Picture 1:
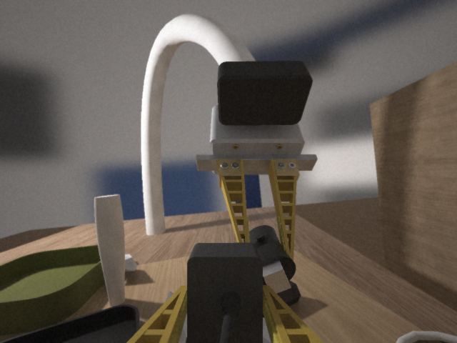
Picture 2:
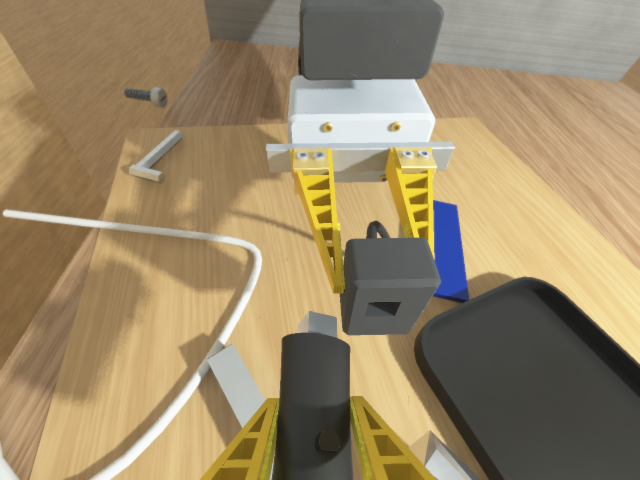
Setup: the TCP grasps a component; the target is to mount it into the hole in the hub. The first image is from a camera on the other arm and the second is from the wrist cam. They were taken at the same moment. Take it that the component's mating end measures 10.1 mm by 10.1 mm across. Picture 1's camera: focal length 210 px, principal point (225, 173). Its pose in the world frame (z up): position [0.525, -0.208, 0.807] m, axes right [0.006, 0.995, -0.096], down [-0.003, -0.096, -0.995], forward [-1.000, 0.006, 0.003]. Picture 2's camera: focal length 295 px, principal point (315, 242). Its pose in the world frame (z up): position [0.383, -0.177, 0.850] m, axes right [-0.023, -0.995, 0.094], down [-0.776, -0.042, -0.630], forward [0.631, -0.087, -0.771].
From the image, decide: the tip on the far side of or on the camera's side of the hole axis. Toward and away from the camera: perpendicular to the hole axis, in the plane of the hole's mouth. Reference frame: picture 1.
far side

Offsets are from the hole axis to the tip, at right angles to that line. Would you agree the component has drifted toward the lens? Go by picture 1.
No

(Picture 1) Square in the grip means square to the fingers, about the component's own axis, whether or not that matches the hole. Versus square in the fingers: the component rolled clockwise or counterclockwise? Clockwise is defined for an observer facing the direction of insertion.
clockwise

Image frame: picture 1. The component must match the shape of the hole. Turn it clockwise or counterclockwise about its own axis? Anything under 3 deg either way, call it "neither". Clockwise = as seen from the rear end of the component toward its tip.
counterclockwise

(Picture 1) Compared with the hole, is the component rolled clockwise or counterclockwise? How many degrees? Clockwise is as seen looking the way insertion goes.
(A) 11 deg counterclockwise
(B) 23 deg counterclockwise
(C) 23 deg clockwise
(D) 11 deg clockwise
C

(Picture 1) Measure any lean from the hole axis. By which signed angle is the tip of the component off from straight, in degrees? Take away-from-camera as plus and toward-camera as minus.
+3°

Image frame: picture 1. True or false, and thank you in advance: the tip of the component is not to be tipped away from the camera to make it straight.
True

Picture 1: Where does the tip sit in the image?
(277, 282)

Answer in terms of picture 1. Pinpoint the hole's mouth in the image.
(229, 277)

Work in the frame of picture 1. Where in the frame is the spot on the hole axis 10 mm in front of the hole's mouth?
(229, 267)

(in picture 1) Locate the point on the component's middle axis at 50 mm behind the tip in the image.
(262, 241)

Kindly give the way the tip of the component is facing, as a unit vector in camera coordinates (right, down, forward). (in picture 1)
[-0.04, 0.05, -1.00]

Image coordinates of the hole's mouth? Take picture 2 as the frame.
(382, 309)

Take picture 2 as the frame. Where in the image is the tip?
(317, 320)

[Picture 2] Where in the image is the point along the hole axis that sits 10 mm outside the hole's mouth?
(387, 338)

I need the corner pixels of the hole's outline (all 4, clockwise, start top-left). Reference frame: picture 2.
(368, 302), (401, 301), (394, 316), (364, 316)

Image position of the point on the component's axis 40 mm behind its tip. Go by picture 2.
(313, 464)

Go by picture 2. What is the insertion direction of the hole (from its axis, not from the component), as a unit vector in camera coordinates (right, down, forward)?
[-0.02, -0.78, 0.63]

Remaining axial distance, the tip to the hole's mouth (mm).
1.9 mm

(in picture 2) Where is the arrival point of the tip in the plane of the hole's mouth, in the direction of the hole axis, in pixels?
(316, 314)

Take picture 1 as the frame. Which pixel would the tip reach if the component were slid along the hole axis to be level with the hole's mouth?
(278, 284)
